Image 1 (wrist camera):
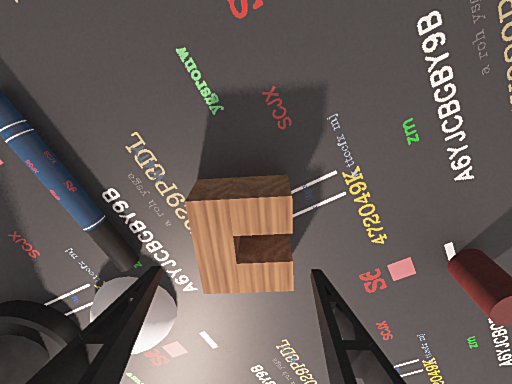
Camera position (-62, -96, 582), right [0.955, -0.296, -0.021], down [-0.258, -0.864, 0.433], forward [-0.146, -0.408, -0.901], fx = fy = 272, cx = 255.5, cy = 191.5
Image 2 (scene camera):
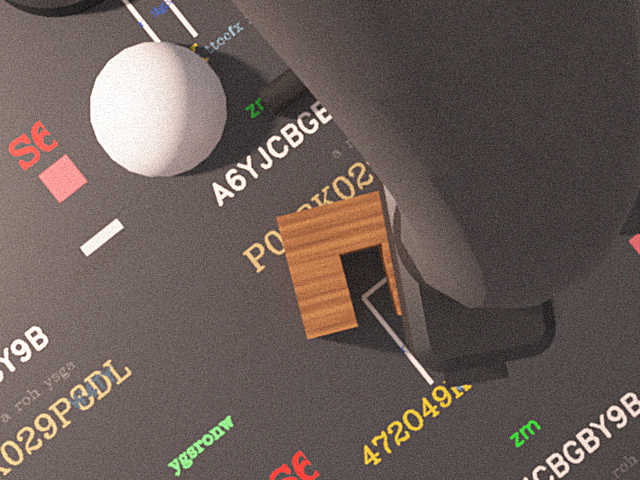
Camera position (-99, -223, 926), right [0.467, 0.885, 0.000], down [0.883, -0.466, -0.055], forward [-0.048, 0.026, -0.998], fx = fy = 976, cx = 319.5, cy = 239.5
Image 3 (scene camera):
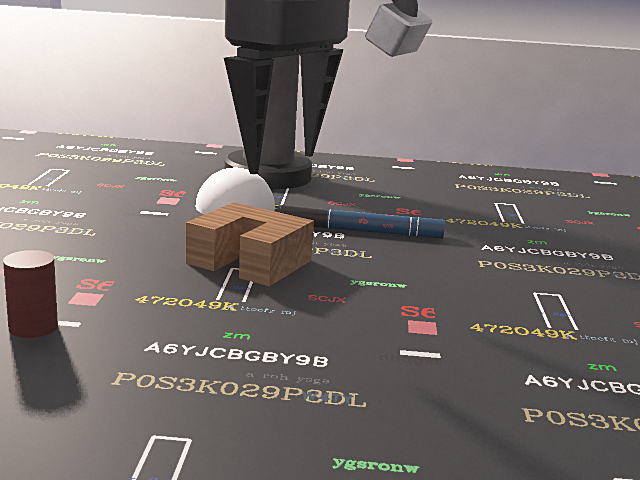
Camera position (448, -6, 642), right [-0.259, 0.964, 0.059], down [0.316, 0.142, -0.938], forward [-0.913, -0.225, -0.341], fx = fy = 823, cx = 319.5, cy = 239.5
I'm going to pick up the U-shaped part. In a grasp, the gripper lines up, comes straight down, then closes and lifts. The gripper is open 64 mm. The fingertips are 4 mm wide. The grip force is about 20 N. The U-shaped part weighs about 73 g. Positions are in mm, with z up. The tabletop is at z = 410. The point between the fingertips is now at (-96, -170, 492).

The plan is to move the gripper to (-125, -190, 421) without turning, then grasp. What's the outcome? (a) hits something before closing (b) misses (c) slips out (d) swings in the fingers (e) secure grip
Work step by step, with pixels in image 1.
Open fingertips: (170, 230) and (260, 232)
Their height above the table: 11 mm
Way in: clear.
The fingers overlap it by 21 mm from their tips.
Width at the pads: 26 mm
Once gripped, the pads press on it head-on.
Weight: about 73 g
Center of mass: (241, 235), 16 mm horizontally from the middle of where it's gripped
The pads can hold that.
Answer: e

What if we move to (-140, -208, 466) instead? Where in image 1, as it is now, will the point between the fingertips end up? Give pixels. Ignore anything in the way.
(189, 304)

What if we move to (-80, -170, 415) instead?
(268, 187)

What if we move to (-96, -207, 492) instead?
(260, 328)
